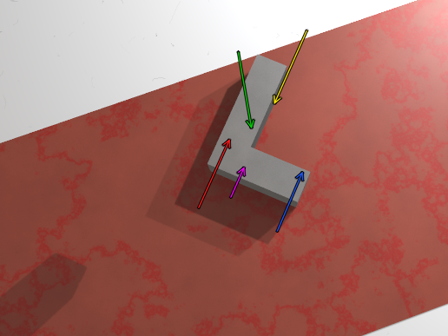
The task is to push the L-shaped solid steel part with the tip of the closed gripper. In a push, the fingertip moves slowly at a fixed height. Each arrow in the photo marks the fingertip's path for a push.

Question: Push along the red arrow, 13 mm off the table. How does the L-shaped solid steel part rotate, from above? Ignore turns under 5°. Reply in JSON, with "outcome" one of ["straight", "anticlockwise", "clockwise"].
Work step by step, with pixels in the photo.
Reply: The push goes from [198, 207] to [229, 140].
In the photo, it goes mostly up.
The center of mass is at [256, 138].
The push's line passes left of the center of mass.
Pushing up, left of the center of mass, turns it clockwise.
Answer: {"outcome": "clockwise"}
